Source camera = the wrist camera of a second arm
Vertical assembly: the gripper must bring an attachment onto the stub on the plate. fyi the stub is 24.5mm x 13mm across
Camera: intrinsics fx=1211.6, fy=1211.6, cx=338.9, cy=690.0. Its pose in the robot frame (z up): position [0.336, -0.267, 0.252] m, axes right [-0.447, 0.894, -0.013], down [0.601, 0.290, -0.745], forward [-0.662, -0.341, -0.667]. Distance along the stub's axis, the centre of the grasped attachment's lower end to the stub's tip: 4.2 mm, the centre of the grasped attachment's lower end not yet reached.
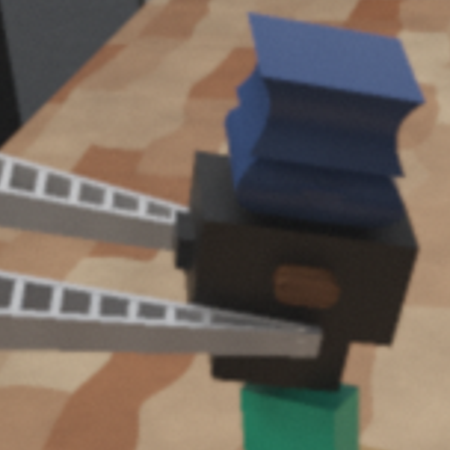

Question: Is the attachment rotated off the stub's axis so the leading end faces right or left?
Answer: left
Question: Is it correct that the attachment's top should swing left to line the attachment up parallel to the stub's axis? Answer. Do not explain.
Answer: yes
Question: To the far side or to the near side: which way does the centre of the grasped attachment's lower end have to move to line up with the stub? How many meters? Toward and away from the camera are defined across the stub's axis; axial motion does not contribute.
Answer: 0.0037 m to the near side
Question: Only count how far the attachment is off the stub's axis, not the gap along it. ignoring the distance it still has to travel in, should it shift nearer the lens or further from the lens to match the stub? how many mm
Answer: nearer the lens, 3.7 mm
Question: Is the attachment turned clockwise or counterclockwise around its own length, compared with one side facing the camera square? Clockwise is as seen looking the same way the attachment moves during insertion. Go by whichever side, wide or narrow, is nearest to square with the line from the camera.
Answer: counterclockwise
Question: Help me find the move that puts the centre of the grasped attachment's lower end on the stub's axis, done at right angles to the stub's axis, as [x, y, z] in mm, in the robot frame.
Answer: [0.3, 7.0, 0.0]
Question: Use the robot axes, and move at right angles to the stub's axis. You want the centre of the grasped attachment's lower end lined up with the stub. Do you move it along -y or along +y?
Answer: +y
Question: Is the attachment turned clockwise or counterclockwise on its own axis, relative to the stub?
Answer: counterclockwise
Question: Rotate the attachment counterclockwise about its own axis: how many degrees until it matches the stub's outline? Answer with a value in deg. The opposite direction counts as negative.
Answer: -35
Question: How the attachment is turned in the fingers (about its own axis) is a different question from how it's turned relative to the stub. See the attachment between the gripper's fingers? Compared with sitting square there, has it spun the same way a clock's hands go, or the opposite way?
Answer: It has spun the opposite way to a clock's hands, by 4°.
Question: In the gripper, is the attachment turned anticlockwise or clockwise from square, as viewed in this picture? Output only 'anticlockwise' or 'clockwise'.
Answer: anticlockwise
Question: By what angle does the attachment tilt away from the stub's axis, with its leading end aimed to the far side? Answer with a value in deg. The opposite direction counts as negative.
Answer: 7
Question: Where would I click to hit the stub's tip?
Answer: (299, 387)
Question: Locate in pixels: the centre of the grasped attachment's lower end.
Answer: (272, 364)
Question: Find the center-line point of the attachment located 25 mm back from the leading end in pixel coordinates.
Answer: (292, 264)
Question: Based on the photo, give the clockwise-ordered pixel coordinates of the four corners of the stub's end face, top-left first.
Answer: (238, 389), (266, 365), (360, 386), (334, 411)
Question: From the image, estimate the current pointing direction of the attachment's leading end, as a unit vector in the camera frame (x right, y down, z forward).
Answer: [-0.21, 0.65, 0.73]
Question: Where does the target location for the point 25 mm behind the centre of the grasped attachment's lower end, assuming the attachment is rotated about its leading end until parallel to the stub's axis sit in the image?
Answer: (266, 256)
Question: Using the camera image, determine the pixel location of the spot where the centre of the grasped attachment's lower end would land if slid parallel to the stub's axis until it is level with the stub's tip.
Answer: (273, 380)
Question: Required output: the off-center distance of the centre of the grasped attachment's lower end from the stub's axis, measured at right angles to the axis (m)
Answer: 0.0070
